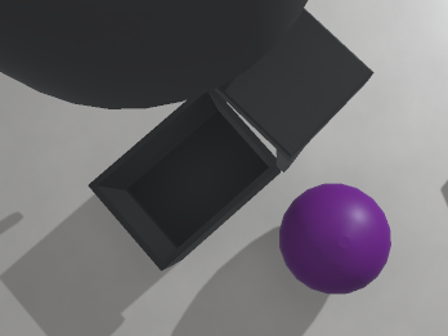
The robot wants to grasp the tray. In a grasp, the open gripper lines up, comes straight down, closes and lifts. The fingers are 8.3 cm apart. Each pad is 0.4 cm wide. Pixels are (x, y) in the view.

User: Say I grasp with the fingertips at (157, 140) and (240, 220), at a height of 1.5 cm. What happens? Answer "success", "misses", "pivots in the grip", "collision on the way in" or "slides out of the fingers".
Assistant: success
